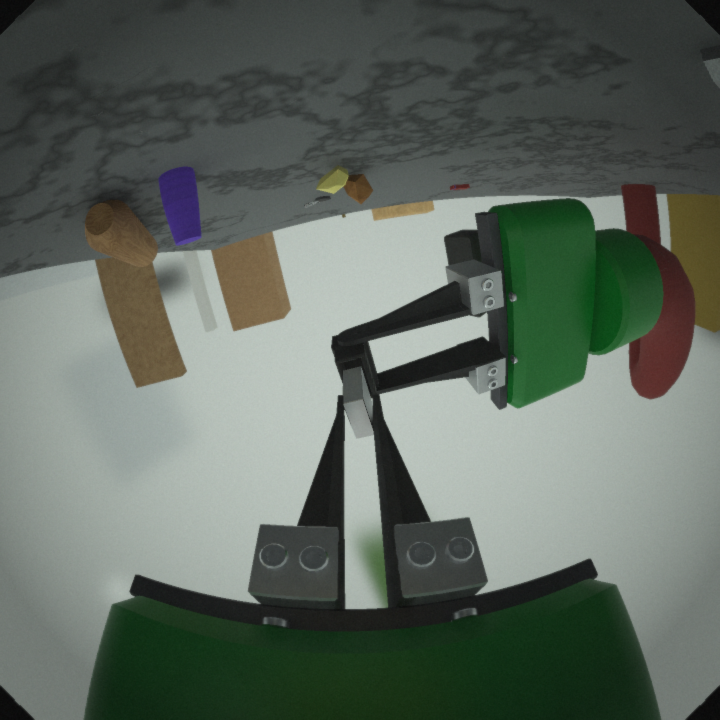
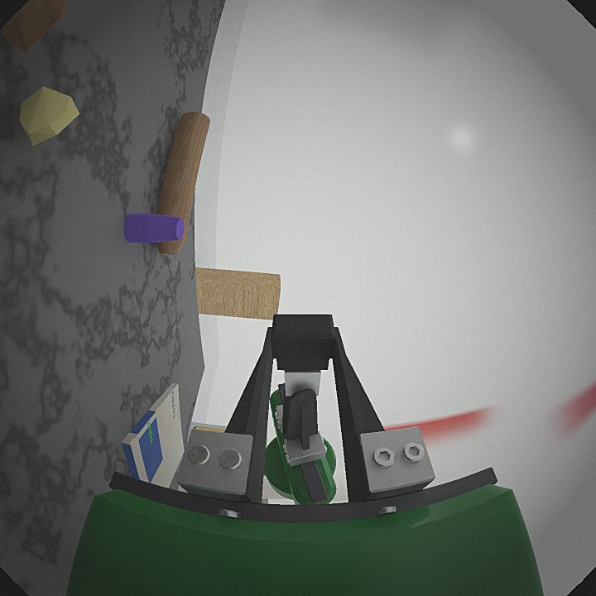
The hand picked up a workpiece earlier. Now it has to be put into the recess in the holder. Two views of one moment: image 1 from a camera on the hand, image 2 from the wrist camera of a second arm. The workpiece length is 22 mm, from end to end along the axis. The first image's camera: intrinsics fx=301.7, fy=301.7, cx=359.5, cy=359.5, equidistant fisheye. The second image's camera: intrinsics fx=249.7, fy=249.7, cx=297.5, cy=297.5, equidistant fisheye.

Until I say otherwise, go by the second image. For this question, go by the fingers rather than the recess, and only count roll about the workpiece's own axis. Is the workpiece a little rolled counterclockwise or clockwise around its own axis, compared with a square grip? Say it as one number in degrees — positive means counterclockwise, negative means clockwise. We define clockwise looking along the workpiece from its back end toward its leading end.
14.8
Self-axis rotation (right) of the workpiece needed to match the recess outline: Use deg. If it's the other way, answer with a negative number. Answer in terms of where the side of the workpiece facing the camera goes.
0.0
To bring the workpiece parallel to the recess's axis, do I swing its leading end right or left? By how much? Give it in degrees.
0.0°
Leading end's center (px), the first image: (357, 385)
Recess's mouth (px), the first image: (356, 380)
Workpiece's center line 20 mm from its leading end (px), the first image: (359, 416)
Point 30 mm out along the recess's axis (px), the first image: (359, 426)
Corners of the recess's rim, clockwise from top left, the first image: (340, 364), (360, 358), (371, 395), (352, 399)
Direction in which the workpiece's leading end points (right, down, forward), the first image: [-0.03, -0.50, 0.87]
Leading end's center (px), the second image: (302, 366)
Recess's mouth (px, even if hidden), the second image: (302, 360)
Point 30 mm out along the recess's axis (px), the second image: (301, 393)
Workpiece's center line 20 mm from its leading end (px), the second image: (302, 388)
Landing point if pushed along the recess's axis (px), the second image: (302, 360)
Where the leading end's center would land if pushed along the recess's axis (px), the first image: (357, 380)
